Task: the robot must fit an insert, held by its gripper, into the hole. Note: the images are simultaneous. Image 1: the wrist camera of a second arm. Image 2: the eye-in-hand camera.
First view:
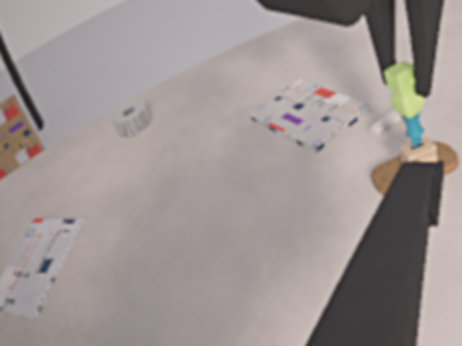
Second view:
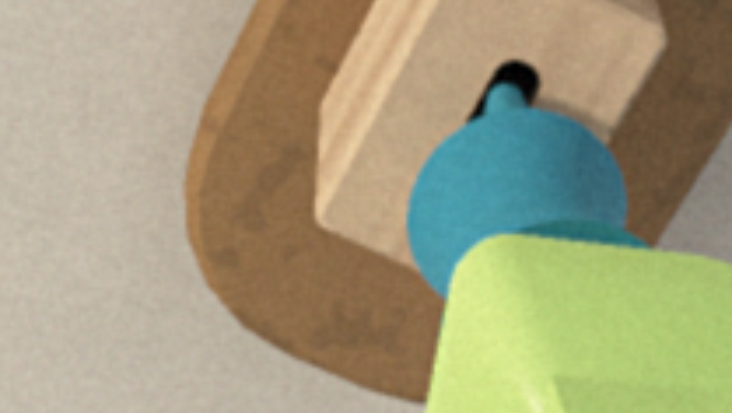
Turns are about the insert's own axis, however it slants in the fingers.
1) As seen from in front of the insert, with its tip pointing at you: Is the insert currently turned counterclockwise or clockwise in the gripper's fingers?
counterclockwise
